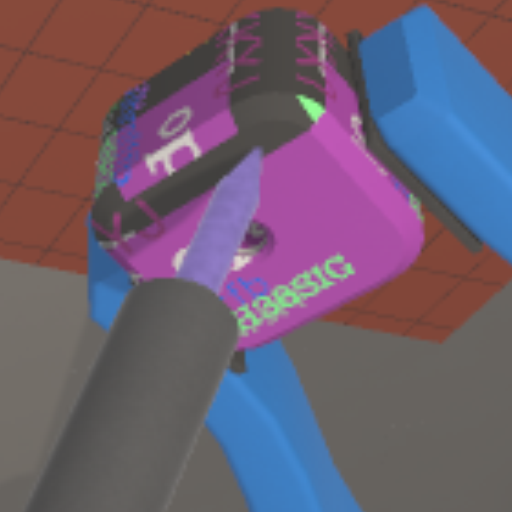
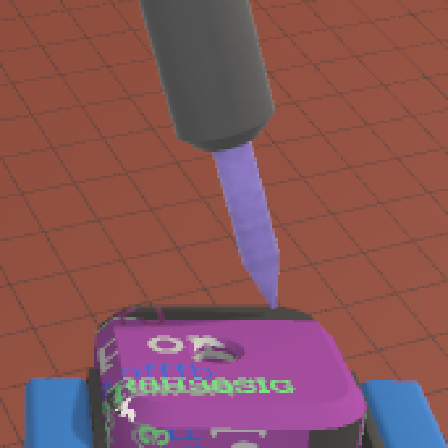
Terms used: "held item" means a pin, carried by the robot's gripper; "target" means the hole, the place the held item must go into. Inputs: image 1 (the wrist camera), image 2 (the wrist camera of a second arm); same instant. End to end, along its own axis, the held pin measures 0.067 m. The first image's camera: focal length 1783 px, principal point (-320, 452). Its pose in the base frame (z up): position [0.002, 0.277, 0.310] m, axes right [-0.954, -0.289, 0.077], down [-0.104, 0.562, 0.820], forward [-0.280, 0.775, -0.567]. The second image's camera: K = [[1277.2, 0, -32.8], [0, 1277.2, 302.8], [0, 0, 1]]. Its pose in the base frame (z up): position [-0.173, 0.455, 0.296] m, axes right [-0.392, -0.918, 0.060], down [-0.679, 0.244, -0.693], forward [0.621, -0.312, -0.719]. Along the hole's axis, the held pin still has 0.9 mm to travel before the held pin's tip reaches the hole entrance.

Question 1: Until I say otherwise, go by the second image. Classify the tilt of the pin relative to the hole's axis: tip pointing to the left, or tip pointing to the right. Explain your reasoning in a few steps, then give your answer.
Tip at (273, 307)
30 mm back along its center line: (208, 58)
If it were straight, that would be at (302, 47)
The difference has a component of 92.6 px to the left
At about 9.76 px/mm, that's 92.6 / 9.76 = 9.5 mm
Its back end leans asin(9.5 / 30) = 18° that way, so its tip points to the right
Answer: right

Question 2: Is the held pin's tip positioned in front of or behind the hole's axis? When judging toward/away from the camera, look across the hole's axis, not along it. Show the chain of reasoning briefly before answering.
The second image: tip at (273, 307), hole at (215, 349)
The first image: tip at (257, 150), hole at (243, 243)
Let g be the gap along the axis, d the offset away from the second image's camera, and s the offset to the right in the second image
s ≈ 5.8 mm
In the second image it looks 5.4 mm out along the axis: 0.89 g + 0.45 d - 0.01 s = 5.4
In the first image it looks -8.9 mm out along the axis: 0.6 g - 0.73 d - 0.33 s = -8.9
Solving: g = 0.9 mm, d = 10.3 mm
Answer: behind

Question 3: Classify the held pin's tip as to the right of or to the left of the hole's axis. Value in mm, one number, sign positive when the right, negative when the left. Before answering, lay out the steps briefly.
Tip at (273, 307), hole at (215, 349)
Gap along the axis ≈ 0.9 mm
Pushed straight in, it lands at (272, 314)
Its miss has a component of 53.0 px to the right
Scale that way ≈ 9.2 px/mm
Offset = 53.0 / 9.2 = 5.8 mm
Answer: +5.8

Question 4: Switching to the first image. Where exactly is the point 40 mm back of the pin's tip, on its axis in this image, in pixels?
(115, 464)

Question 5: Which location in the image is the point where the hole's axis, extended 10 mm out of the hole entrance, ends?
(242, 305)

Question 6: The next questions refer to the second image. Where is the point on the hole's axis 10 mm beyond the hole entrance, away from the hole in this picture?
(223, 265)

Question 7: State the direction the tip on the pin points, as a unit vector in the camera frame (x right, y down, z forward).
[0.32, 0.87, 0.37]

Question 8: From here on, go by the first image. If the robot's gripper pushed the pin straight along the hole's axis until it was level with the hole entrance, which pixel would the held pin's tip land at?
(258, 144)

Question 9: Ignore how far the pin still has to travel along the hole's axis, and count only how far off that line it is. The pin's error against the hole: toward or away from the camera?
Toward

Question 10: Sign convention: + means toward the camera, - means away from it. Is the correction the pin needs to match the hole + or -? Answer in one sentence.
The correction is -.
